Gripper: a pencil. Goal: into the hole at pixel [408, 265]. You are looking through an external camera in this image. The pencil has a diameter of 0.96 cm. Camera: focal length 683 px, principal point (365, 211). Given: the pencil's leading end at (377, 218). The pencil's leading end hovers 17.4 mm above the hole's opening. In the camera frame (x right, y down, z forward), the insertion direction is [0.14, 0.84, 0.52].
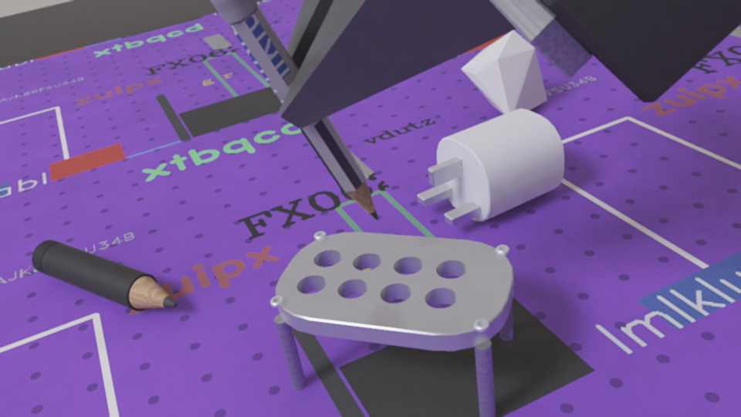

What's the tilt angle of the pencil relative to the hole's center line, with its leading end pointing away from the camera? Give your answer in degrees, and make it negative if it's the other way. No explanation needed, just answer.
14
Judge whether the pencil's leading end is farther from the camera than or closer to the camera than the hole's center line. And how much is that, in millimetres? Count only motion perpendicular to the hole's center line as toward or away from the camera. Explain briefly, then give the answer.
Leading end at (377, 218), hole at (408, 265)
Gap along the axis ≈ 17.4 mm
Pushed straight in, it lands at (383, 261)
Its miss has a component of 7.6 px farther from the camera
Scale that way ≈ 1.75 px/mm
Offset = 7.6 / 1.75 = 4.3 mm
So: farther, 4.3 mm
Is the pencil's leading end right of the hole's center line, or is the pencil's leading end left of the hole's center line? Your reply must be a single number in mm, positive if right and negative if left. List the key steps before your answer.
Leading end at (377, 218), hole at (408, 265)
Gap along the axis ≈ 17.4 mm
Pushed straight in, it lands at (383, 261)
Its miss has a component of 23.6 px left
Scale that way ≈ 2.94 px/mm
Offset = 23.6 / 2.94 = 8.0 mm
So: -8.0
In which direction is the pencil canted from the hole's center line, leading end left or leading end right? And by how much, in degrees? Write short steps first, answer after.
Leading end at (377, 218)
50 mm back along its center line: (305, 109)
If it were straight, that would be at (354, 75)
The difference has a component of 51.9 px left
At about 3.49 px/mm, that's 51.9 / 3.49 = 14.9 mm
Its top leans asin(14.9 / 50) = 17° that way, so its leading end points right
So: right, 17 degrees
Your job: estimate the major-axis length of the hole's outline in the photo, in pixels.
30 px
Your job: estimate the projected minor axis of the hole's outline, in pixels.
18 px
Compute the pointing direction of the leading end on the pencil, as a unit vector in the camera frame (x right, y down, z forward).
[0.41, 0.62, 0.67]
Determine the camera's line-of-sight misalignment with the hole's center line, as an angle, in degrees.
53 degrees
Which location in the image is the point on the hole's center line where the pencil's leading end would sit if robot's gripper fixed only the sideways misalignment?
(402, 222)
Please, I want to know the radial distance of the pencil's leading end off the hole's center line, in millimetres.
9.1 mm
